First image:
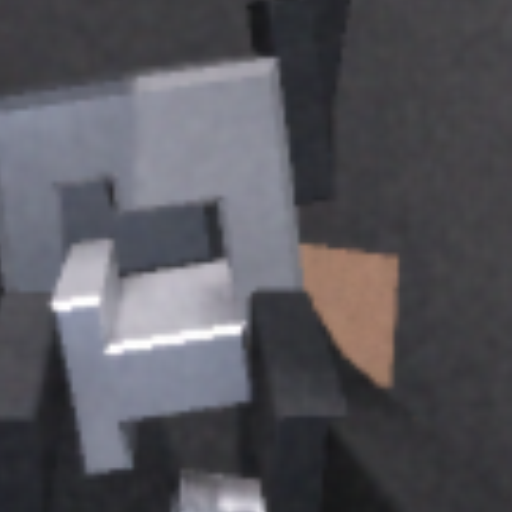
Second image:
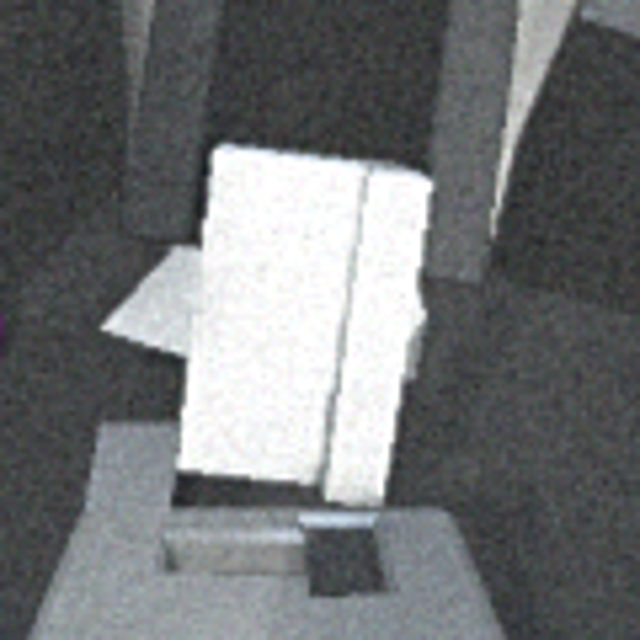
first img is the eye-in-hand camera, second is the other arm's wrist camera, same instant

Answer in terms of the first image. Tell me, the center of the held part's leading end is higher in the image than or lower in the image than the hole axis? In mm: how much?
Lower, 6.6 mm
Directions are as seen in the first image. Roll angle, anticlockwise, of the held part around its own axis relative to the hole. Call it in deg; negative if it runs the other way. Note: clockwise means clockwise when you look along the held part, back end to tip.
2
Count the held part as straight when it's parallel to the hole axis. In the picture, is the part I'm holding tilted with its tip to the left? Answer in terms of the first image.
No
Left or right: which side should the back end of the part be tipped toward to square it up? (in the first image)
Right
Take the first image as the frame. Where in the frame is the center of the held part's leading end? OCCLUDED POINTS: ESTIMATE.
[158, 303]
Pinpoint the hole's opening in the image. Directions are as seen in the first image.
[148, 252]
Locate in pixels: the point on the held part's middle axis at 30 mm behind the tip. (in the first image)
[158, 359]
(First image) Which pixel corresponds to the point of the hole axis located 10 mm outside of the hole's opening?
[155, 265]
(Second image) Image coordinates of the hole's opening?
[273, 552]
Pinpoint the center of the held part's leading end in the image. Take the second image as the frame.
[274, 471]
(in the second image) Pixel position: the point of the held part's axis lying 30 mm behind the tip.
[306, 231]
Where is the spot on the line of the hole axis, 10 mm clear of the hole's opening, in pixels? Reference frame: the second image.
[273, 473]
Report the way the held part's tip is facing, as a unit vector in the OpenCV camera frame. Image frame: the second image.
[-0.12, 0.96, 0.25]
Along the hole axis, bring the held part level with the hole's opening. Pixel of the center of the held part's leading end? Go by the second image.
[274, 533]
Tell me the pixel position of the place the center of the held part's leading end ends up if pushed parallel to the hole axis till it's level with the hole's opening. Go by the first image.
[152, 292]
